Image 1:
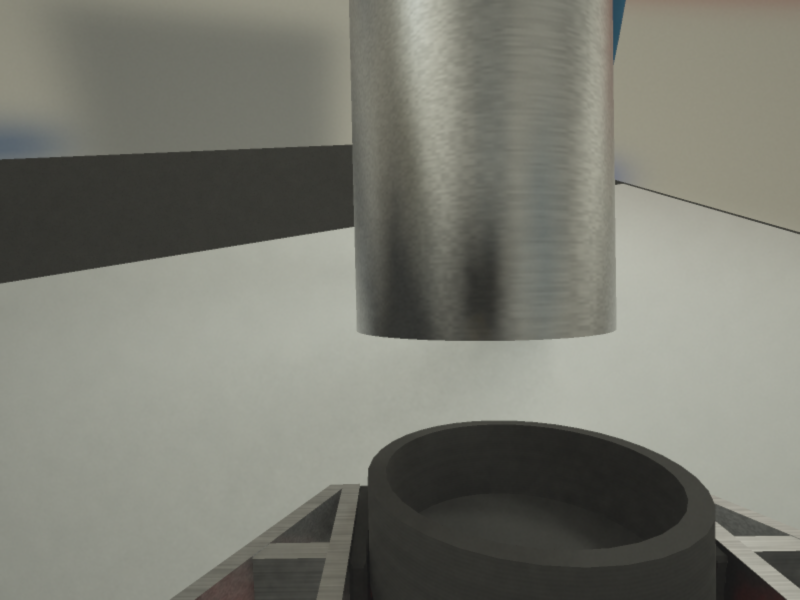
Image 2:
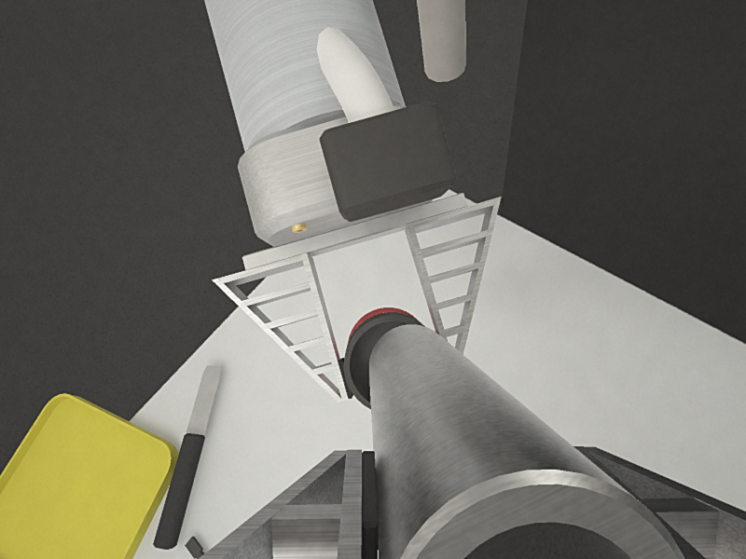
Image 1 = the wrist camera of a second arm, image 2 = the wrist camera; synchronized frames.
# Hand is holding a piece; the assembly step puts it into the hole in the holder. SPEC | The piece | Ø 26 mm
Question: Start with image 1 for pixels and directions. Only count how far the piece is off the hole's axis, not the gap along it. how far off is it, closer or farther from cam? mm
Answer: closer, 3.1 mm

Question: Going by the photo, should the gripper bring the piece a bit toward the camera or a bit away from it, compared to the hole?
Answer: A bit away from the camera, 3.1 mm.

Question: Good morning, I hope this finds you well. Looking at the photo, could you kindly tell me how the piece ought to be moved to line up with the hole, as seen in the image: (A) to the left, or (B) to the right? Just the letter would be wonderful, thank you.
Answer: B

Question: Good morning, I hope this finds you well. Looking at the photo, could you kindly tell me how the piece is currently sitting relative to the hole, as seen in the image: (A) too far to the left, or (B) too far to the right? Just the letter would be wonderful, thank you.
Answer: A

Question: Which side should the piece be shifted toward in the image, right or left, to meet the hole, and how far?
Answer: Right, 4.3 mm
